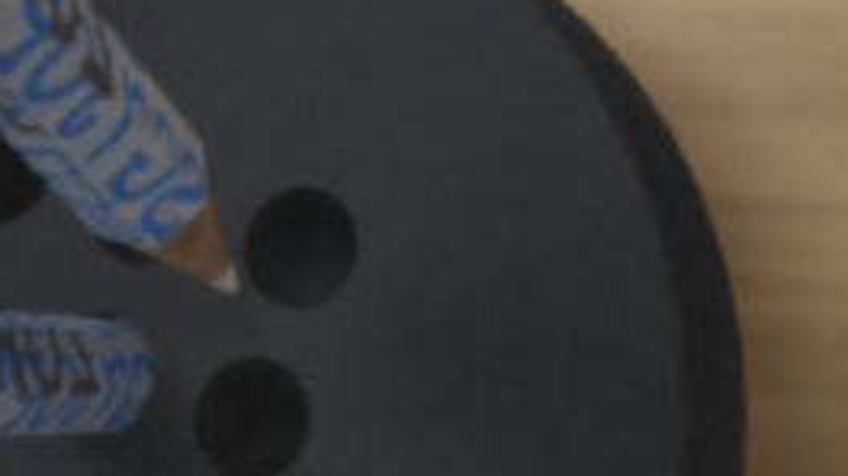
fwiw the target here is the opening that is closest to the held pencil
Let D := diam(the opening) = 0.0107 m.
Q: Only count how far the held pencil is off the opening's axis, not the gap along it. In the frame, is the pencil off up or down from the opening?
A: down
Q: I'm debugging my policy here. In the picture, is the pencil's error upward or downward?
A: Downward
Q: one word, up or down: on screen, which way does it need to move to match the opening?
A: up
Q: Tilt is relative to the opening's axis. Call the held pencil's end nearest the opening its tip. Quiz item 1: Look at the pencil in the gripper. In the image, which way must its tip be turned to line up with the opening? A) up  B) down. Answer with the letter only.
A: A
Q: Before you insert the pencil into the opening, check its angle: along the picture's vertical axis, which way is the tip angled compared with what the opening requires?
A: Down
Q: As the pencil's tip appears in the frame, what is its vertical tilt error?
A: Tip tilted down
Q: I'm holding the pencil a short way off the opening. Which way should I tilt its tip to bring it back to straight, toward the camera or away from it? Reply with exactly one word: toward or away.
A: away
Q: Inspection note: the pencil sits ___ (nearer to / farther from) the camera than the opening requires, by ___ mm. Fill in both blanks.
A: Nearer to, 1 mm
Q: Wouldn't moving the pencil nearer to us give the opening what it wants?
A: No
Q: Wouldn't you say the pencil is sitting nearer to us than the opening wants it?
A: Yes
